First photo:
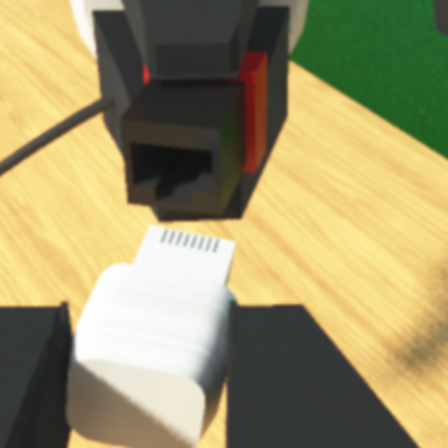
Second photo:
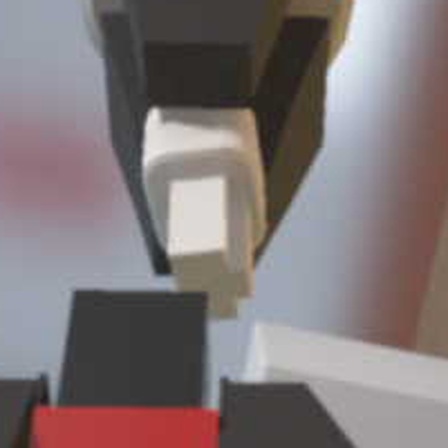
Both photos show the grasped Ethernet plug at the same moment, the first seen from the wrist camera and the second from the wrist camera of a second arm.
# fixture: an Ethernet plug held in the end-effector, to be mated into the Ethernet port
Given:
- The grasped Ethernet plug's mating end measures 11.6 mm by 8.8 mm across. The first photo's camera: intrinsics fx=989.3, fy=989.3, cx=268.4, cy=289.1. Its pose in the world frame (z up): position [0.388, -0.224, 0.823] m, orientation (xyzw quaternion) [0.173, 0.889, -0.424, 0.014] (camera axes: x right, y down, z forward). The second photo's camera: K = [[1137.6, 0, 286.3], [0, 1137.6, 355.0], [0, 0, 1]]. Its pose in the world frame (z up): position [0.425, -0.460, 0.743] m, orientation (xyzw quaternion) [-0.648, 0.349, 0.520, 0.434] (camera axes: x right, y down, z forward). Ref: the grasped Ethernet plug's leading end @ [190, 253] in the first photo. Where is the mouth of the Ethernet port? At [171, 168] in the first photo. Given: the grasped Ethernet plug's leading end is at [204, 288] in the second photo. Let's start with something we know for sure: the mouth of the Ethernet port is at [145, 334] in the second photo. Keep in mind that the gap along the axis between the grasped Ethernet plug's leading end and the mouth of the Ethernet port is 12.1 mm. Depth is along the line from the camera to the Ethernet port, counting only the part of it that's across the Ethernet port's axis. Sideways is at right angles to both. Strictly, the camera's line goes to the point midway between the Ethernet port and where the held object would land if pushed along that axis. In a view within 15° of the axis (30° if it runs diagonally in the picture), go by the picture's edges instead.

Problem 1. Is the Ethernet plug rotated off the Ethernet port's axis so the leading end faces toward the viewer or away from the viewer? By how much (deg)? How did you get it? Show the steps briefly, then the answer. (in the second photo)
Leading end at [204, 288]
30 mm back along its center line: [206, 137]
If it were straight, that would be at [213, 123]
The difference has a component of 14.7 px away from the viewer
At about 5.69 px/mm, that's 14.7 / 5.69 = 2.6 mm
Its tail end leans asin(2.6 / 30) = 5° that way, so its leading end points toward the viewer
Answer: 5 degrees toward
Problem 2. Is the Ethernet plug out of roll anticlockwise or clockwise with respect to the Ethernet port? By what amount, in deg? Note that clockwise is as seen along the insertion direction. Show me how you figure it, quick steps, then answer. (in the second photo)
Across its leading end, its midline runs from [167, 292] to [241, 284]
Matched to the Ethernet port, that would run from [167, 289] to [241, 288]
So it's rolled about 8° clockwise
Answer: 8 degrees clockwise
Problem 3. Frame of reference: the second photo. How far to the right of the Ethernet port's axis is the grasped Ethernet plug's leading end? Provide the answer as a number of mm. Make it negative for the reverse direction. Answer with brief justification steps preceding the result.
Leading end at [204, 288], Ethernet port at [145, 334]
Gap along the axis ≈ 12.1 mm
Pushed straight in, it lands at [200, 369]
Its miss has a component of 57.3 px to the right
Scale that way ≈ 9.14 px/mm
Offset = 57.3 / 9.14 = 6.3 mm
Answer: 6.3
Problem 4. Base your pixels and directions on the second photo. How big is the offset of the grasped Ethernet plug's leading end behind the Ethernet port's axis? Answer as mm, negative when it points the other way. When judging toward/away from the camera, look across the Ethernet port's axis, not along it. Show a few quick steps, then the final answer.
The second photo: leading end at [204, 288], Ethernet port at [145, 334]
The first photo: leading end at [190, 253], Ethernet port at [171, 168]
Let g be the gap along the axis, d the offset away from the second photo's camera, and s the offset to the right in the second photo
s ≈ 6.3 mm
In the second photo it looks 6.1 mm out along the axis: 0.78 g - 0.63 d + 0.02 s = 6.1
In the first photo it looks 8.0 mm across the axis (right is positive): 0.82 d + 0.57 s = 8.0
Solving: g = 12.0 mm, d = 5.4 mm
Answer: 5.4
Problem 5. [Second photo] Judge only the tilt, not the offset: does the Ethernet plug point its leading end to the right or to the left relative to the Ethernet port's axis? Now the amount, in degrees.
1 degree right
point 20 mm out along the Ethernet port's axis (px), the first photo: [126, 243]
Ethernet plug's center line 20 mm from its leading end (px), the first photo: [158, 341]
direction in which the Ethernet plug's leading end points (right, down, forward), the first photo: [0.13, -0.56, 0.82]
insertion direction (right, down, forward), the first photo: [0.21, -0.58, 0.79]
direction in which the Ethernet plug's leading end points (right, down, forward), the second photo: [0.04, 0.73, -0.68]
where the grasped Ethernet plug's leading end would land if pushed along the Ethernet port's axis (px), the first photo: [213, 207]
